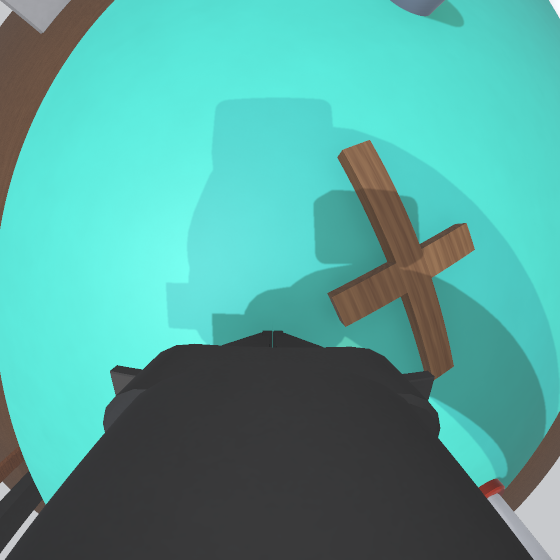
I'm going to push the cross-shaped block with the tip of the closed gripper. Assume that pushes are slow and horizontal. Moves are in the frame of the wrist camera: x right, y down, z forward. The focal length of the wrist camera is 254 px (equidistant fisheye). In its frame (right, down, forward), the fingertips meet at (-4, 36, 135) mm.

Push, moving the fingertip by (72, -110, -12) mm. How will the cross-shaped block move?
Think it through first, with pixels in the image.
The push goes from (272, 345) to (397, 151).
In the image, it goes mostly up.
The center of mass is at (409, 269).
The push's line passes left of the center of mass.
Pushing up, left of the center of mass, turns it clockwise.
Answer: It slides, and turns clockwise by about 30° (seen from above).
